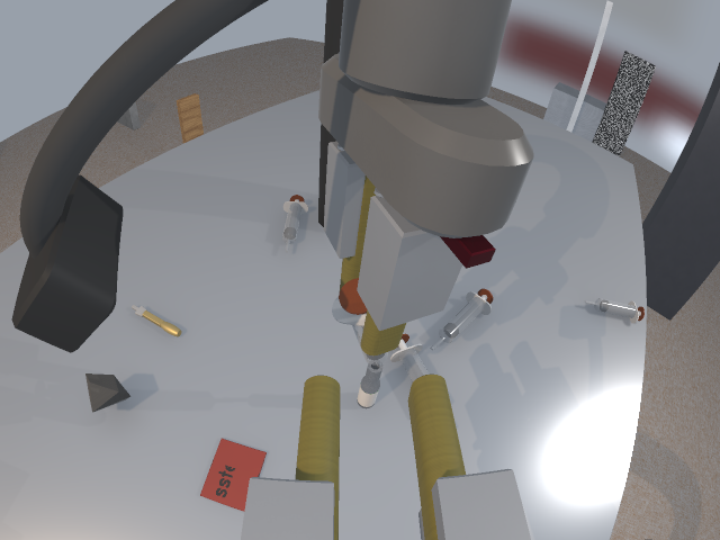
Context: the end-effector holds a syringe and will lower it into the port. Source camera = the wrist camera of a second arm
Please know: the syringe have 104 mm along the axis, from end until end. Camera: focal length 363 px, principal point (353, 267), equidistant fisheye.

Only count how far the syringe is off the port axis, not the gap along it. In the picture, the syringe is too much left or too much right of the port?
Too much right
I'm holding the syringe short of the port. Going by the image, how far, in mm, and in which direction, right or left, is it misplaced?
2.2 mm, right
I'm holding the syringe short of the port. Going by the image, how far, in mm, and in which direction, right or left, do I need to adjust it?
2.2 mm, left
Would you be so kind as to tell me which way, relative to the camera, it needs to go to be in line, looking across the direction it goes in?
Toward the camera
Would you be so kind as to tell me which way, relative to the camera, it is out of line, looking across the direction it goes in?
Away from the camera
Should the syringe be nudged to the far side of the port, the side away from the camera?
No
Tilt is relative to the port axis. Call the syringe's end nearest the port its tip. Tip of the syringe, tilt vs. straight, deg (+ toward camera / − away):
-13°
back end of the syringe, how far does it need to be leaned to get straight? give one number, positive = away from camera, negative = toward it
+13°
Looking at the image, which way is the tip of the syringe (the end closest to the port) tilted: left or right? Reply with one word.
right
